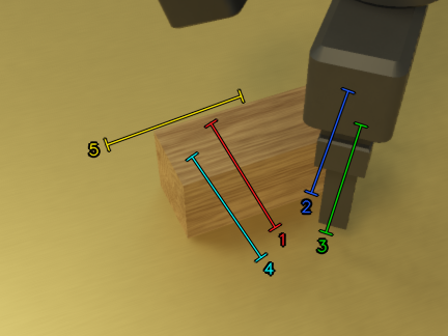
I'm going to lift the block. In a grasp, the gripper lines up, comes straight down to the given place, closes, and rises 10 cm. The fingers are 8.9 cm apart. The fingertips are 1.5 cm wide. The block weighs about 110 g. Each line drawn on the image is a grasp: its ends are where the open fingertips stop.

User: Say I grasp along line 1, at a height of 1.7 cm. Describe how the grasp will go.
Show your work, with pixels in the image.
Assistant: Open fingertips: (210, 123) and (275, 227)
Way in: clear.
The fingers overlap it by 2.7 cm from their tips.
Width at the pads: 4.3 cm
Once gripped, the pads press on it head-on.
Weight: about 110 g
Center of mass: (250, 159), 0.7 cm horizontally from the middle of where it's gripped
The pads can hold that.
Answer: It's held firmly, and lifts cleanly.
